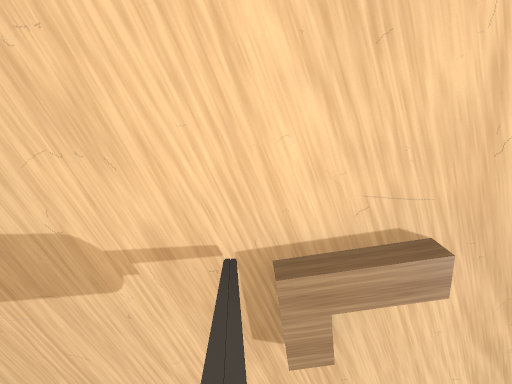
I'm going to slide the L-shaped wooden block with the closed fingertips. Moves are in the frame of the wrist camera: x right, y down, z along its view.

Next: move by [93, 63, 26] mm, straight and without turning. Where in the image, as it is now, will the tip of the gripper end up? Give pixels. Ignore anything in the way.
[381, 350]

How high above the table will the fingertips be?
7 mm

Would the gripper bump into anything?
Yes.

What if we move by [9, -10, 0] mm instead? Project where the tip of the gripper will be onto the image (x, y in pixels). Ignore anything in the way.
[246, 241]

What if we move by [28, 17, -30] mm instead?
[291, 321]

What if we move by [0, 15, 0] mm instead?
[230, 289]

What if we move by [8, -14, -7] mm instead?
[245, 236]
